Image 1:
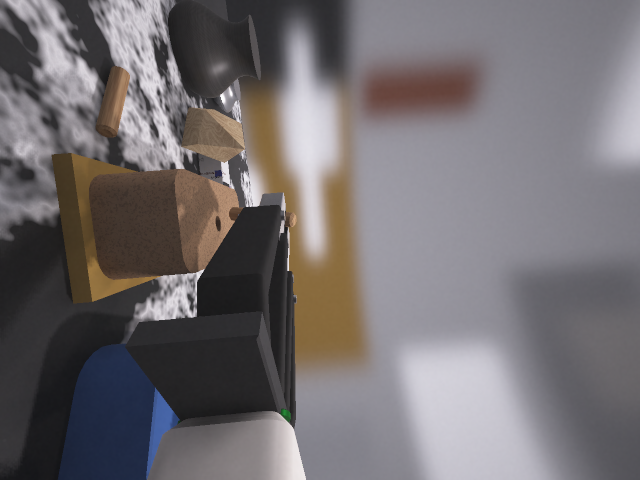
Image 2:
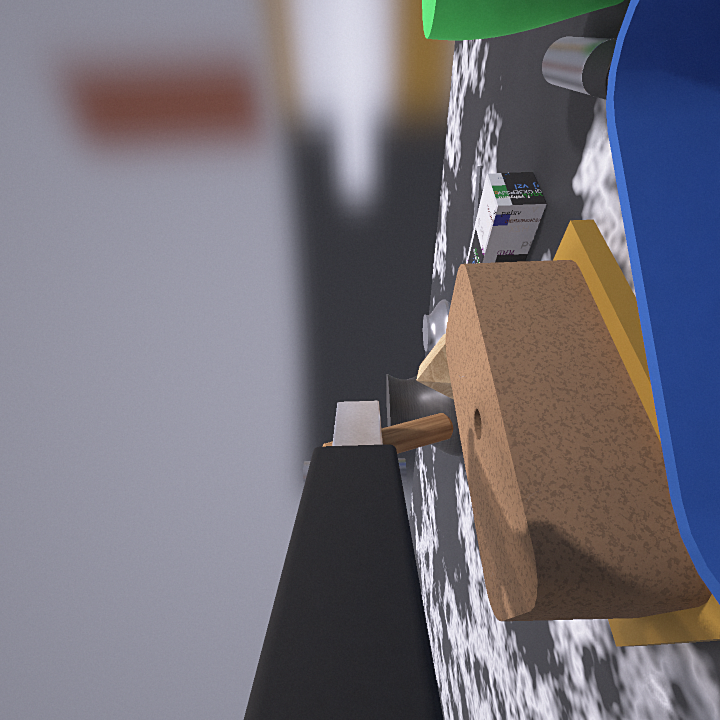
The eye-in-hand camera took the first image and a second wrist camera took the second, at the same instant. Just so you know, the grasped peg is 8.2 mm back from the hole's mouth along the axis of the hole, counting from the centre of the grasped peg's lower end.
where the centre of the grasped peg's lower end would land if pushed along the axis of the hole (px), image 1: x=219, y=214
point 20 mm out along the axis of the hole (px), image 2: x=415, y=426
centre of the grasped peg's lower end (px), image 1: x=231, y=213
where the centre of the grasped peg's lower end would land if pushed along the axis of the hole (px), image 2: x=472, y=424
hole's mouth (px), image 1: x=218, y=223

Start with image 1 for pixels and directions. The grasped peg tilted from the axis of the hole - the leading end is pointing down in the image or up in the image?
up
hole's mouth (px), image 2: x=477, y=424
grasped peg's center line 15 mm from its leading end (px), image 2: x=408, y=435

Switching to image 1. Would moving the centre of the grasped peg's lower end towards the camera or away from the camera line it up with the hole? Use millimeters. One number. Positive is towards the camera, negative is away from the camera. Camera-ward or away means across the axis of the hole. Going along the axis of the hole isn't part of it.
3.2

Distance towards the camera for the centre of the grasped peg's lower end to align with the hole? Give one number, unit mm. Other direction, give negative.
3.2
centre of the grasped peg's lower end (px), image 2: x=448, y=424

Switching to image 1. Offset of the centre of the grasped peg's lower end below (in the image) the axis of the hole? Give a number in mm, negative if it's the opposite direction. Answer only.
-5.7

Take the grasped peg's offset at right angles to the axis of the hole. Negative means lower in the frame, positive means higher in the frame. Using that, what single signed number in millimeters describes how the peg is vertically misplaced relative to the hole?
+5.7 mm

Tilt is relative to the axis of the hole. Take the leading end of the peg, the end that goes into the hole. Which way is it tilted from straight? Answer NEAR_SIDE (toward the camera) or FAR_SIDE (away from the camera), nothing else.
FAR_SIDE

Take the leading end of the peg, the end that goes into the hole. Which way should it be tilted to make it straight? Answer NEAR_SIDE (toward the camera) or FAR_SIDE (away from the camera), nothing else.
NEAR_SIDE
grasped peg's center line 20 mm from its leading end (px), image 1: x=258, y=216
